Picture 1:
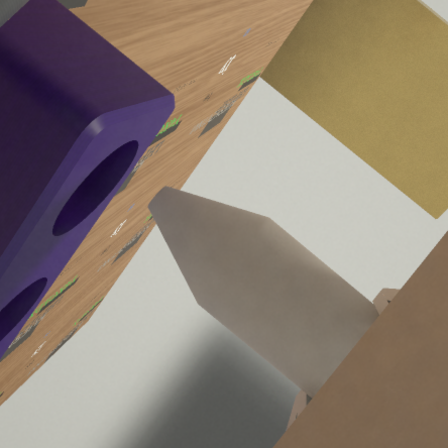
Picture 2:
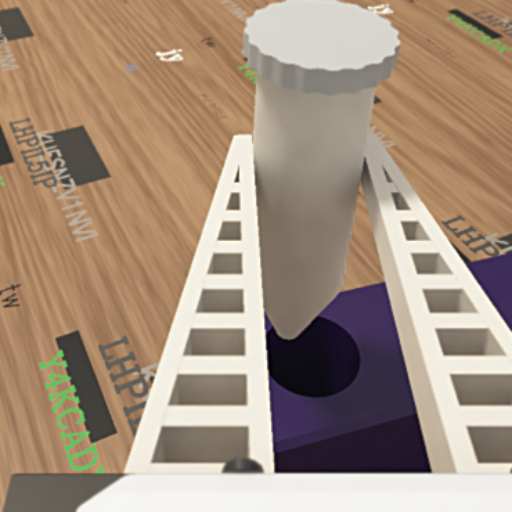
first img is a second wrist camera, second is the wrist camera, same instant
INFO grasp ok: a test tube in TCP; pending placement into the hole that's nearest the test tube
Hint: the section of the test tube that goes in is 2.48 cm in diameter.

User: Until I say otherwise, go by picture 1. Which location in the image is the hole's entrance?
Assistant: (97, 188)
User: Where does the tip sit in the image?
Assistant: (157, 196)
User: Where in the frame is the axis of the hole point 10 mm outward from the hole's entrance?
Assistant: (131, 215)
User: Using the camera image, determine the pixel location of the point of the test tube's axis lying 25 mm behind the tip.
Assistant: (243, 267)
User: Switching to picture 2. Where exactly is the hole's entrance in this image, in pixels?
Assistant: (310, 353)
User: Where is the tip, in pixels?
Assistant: (287, 330)
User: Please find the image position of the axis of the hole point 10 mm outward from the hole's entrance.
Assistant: (313, 330)
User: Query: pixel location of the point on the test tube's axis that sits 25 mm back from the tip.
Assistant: (295, 264)
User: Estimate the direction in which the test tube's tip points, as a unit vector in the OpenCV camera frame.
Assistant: [-0.02, 0.83, 0.56]
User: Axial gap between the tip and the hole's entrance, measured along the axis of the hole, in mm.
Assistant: 12 mm
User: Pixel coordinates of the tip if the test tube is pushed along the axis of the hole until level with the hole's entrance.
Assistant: (285, 358)
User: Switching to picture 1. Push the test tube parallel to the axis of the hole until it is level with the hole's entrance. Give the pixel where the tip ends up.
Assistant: (115, 163)
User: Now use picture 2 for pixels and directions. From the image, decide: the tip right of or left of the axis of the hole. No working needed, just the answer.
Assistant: left
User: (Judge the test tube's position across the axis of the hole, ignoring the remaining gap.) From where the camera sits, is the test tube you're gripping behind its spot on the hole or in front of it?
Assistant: In front
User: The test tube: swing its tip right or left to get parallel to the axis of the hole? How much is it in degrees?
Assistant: 1° right
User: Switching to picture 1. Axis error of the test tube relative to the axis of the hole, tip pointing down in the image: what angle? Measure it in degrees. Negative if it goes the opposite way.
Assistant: -1
